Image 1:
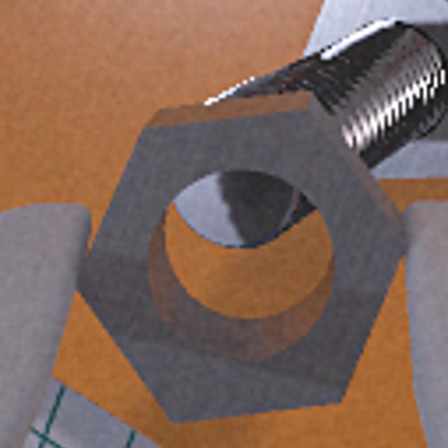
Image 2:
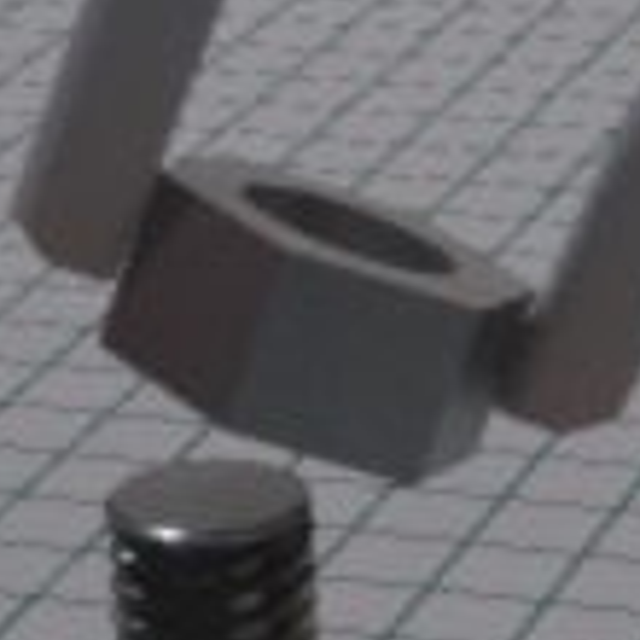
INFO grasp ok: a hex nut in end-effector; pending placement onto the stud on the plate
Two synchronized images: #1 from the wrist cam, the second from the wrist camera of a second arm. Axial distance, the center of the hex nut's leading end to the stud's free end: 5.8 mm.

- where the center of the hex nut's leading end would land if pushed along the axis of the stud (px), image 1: (282, 209)
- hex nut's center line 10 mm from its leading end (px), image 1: (241, 264)
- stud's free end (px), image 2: (208, 494)
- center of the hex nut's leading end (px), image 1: (250, 231)

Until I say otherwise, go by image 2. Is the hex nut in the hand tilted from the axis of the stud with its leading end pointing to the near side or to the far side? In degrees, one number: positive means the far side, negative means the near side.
-6

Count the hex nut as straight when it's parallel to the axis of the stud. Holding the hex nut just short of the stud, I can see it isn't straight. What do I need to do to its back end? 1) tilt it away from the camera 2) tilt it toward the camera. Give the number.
2

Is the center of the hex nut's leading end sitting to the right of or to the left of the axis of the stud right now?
right

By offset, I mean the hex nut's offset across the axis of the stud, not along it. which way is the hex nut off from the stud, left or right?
right
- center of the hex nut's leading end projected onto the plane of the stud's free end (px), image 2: (291, 504)
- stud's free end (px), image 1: (229, 175)

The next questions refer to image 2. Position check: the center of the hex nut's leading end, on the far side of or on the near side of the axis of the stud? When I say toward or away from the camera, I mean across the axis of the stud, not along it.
near side
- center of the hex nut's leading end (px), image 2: (287, 405)
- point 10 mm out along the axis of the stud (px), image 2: (200, 321)

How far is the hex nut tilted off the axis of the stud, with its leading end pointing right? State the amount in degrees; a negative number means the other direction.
-22

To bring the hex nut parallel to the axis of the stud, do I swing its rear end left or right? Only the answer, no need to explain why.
left
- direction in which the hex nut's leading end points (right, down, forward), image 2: [-0.34, 0.86, 0.37]
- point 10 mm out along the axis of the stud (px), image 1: (167, 211)

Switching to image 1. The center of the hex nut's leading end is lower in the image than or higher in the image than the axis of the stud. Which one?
lower

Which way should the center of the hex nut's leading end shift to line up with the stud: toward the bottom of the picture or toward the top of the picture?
up
